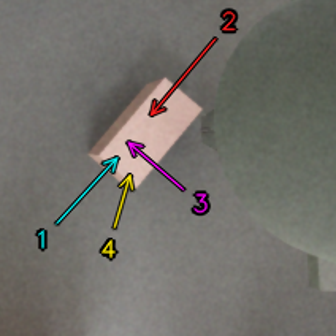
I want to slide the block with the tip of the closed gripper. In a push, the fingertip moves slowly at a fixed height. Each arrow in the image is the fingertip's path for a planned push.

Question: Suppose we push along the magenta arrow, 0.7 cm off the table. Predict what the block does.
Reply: It slides, and turns clockwise by about 40° (seen from above).
